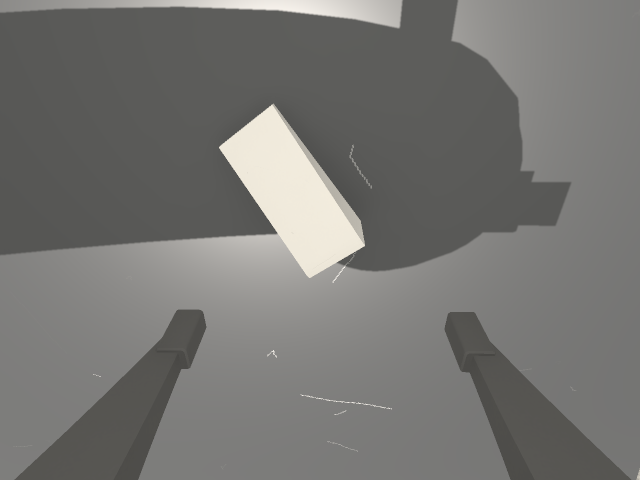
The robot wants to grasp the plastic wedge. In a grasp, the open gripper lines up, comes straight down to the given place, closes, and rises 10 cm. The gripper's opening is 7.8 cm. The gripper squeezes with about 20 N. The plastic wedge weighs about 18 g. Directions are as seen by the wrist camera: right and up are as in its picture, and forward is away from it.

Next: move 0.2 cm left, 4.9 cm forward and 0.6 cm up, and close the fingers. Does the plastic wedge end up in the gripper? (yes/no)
no

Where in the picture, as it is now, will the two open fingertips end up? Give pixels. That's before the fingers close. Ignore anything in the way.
[234, 283] and [404, 285]

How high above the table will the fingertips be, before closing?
0.9 cm

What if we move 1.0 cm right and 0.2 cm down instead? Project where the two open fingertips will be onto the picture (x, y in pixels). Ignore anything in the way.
[234, 325] and [474, 327]
